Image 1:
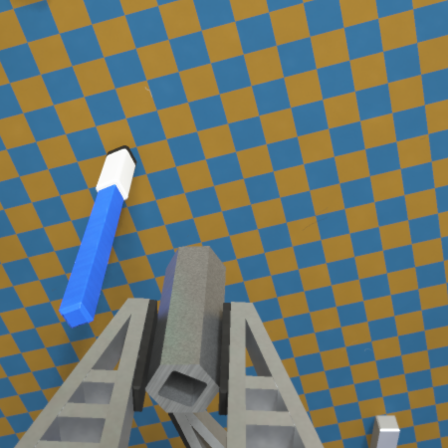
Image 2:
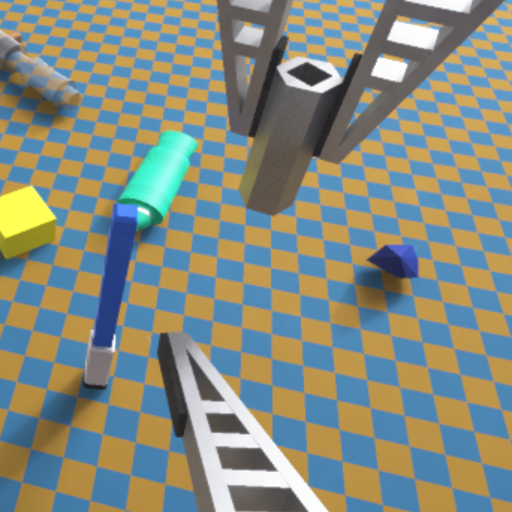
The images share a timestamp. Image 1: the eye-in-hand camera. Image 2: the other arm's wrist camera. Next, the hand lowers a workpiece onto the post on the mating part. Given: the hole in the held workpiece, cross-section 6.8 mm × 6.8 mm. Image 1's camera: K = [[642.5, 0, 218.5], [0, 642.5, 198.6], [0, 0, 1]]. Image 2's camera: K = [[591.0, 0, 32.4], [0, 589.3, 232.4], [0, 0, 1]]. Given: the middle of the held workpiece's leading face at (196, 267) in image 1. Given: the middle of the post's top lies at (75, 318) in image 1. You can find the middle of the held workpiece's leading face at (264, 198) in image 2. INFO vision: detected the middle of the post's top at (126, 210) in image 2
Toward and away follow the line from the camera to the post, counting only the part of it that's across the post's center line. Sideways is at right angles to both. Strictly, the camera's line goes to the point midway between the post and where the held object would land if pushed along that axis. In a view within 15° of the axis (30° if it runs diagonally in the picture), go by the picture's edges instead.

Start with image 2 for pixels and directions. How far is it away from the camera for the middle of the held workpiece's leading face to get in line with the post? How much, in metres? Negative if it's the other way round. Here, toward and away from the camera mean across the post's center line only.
-0.013

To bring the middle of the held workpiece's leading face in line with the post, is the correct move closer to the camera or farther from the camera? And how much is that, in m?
0.013 m closer

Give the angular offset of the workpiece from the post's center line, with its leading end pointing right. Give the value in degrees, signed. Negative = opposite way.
3

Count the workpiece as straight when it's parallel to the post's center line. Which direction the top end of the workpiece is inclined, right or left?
It is inclined to the left.
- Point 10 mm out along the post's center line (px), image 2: (131, 182)
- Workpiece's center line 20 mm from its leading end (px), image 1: (189, 327)
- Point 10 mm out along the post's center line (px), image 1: (67, 346)
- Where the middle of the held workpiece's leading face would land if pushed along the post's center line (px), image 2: (259, 209)
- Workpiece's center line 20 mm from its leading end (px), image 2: (287, 135)
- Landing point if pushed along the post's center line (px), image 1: (196, 256)
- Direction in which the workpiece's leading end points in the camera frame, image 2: [0.04, 0.67, 0.74]

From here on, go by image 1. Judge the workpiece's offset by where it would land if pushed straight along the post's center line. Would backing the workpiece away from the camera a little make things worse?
No

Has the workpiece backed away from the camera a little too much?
No
